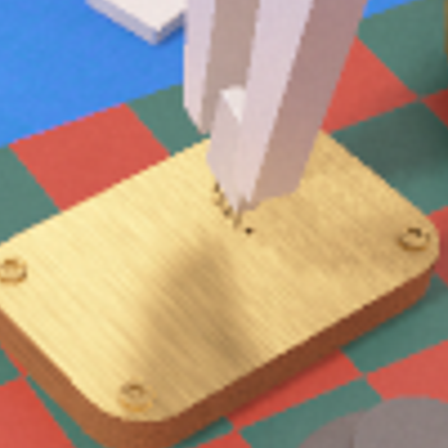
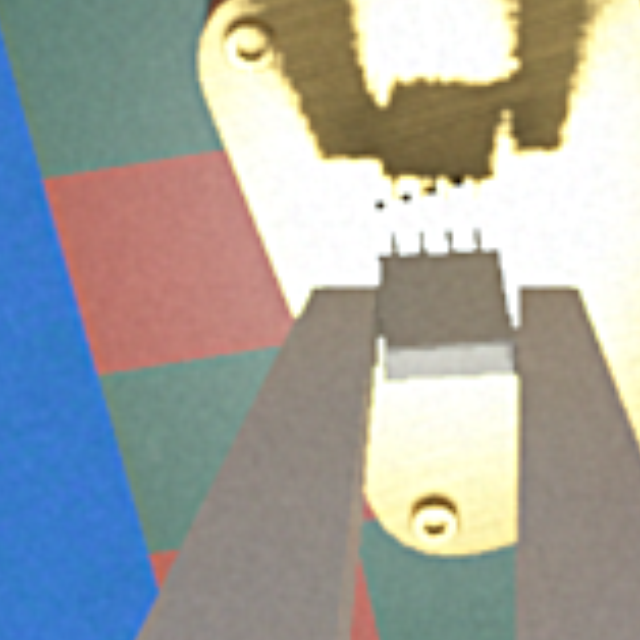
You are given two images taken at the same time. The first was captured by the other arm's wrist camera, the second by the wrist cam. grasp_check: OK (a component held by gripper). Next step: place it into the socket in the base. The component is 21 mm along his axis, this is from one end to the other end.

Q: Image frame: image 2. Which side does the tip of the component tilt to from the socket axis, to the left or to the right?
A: left
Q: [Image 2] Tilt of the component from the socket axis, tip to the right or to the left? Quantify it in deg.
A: left, 3°
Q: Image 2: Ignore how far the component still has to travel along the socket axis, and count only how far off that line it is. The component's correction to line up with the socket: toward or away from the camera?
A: Toward
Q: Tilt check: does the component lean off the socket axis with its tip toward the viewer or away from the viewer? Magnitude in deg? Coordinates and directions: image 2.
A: 0°
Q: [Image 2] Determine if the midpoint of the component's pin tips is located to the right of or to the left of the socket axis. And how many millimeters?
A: right, 1.4 mm
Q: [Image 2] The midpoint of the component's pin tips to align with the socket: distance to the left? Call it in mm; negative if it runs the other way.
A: +1.4
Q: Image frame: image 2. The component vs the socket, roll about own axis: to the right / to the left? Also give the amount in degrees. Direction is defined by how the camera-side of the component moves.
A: right, 17°
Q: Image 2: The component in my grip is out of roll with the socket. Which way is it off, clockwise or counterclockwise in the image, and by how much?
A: Clockwise, by 17°.
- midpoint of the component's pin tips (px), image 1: [224, 211]
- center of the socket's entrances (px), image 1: [231, 216]
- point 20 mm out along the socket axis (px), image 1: [250, 120]
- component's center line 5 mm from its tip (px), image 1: [230, 189]
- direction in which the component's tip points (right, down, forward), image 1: [-0.03, 0.64, 0.76]
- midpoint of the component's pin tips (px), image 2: [434, 232]
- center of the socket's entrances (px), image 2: [419, 194]
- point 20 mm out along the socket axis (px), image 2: [418, 311]
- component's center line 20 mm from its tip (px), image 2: [449, 354]
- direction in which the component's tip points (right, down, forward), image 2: [-0.09, -0.39, 0.92]
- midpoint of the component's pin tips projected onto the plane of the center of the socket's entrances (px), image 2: [434, 215]
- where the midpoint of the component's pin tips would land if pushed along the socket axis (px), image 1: [222, 225]
